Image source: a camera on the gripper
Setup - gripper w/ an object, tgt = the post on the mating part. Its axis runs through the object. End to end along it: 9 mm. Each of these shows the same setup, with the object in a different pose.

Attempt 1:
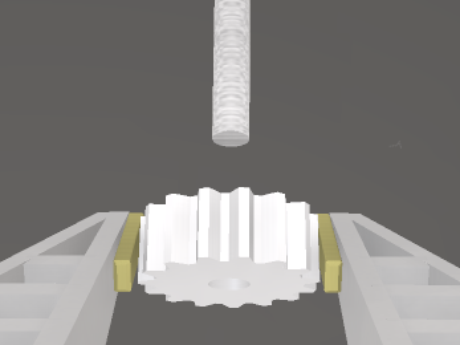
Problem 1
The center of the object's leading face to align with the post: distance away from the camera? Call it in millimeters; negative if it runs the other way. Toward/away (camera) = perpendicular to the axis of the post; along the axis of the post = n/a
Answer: 0
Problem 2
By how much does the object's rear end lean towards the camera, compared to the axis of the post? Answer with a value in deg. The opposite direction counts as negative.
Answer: 0
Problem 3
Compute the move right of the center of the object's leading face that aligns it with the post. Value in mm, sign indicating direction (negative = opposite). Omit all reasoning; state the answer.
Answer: 0
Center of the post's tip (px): (230, 138)
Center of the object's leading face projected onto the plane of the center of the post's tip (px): (230, 139)
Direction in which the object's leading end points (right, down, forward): [0.00, -0.93, 0.37]

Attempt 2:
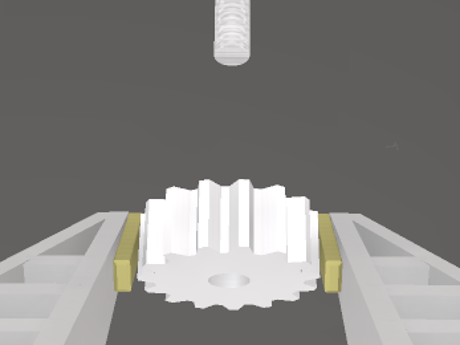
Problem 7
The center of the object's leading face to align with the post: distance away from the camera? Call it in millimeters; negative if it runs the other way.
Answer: 0
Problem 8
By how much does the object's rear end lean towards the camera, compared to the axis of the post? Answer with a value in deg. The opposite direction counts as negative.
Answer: 0
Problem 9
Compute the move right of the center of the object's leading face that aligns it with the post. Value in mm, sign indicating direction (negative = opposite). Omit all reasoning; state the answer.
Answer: 0
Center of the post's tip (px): (231, 55)
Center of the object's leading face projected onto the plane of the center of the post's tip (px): (231, 55)
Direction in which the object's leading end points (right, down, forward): [0.00, -0.90, 0.43]

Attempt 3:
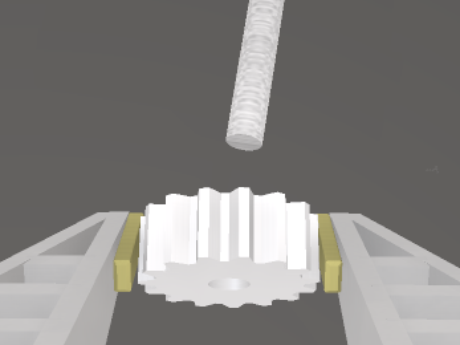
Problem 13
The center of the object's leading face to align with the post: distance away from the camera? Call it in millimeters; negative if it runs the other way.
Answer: +2
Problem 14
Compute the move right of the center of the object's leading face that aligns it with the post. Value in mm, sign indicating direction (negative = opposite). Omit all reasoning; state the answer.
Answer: 0
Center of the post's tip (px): (243, 142)
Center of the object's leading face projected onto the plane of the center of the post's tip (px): (243, 137)
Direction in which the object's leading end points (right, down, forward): [0.00, -0.93, 0.37]

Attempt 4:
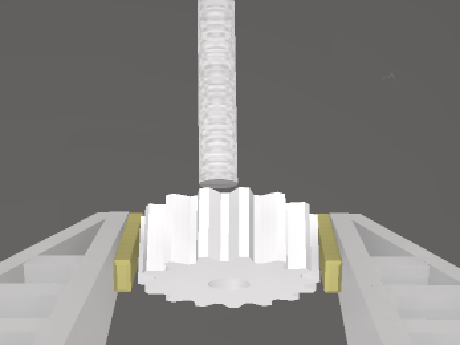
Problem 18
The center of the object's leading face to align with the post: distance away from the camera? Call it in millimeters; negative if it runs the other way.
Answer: -1
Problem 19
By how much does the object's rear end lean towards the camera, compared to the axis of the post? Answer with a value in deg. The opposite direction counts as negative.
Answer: +8
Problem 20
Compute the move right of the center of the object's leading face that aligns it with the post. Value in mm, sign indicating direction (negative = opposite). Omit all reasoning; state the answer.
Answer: -1
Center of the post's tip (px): (218, 184)
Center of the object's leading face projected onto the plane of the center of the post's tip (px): (229, 186)
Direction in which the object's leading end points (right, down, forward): [0.00, -0.93, 0.37]

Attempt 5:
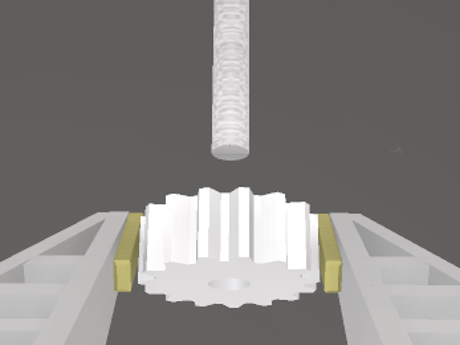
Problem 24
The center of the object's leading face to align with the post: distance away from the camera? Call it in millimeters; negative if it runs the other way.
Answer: 0
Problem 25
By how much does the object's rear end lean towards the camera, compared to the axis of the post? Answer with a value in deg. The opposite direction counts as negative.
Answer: 0
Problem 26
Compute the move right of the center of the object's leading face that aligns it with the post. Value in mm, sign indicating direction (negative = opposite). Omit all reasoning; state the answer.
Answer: 0
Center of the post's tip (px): (230, 152)
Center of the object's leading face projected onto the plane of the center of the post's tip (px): (230, 152)
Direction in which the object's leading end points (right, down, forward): [0.00, -0.93, 0.37]

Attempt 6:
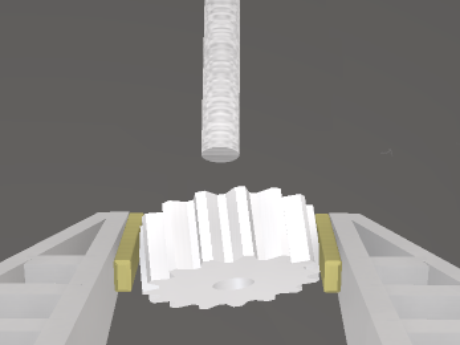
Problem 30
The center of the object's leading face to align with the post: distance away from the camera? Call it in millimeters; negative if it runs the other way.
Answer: -1
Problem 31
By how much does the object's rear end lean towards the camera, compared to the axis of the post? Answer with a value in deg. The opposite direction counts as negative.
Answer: 0
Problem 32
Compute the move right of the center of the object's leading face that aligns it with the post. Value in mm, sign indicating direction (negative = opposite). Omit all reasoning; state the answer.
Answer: -1
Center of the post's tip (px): (220, 154)
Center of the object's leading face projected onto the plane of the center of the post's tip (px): (226, 158)
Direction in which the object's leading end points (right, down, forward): [-0.12, -0.93, 0.35]

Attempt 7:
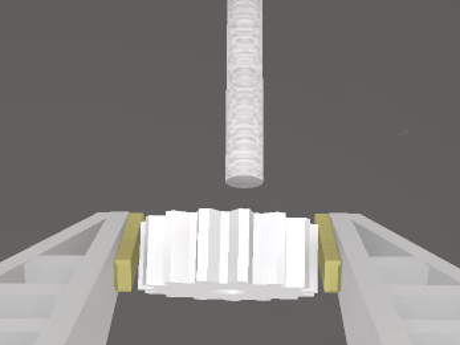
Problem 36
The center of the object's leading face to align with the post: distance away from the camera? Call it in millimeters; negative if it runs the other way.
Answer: +1
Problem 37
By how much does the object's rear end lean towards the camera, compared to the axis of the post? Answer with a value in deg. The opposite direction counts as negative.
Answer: -7
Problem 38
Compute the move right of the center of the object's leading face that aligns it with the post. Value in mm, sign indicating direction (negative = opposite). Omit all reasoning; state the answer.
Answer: +2
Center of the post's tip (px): (244, 181)
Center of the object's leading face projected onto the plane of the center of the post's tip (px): (230, 179)
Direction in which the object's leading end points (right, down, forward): [0.02, -0.98, 0.21]

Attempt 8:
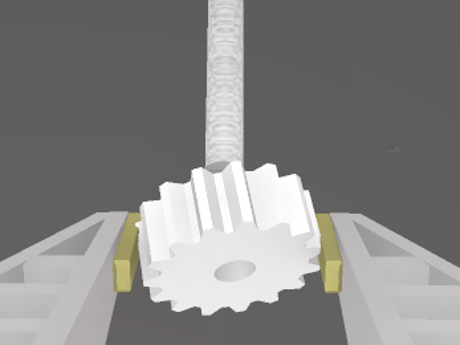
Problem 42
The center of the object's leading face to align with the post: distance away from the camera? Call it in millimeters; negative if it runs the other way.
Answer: 0
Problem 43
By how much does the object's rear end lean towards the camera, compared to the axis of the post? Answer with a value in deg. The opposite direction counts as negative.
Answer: +13
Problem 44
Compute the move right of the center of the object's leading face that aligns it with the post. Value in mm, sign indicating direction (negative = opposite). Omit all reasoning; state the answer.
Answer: 0
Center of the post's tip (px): (224, 168)
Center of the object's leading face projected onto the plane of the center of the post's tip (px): (224, 169)
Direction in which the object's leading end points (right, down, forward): [-0.19, -0.82, 0.54]
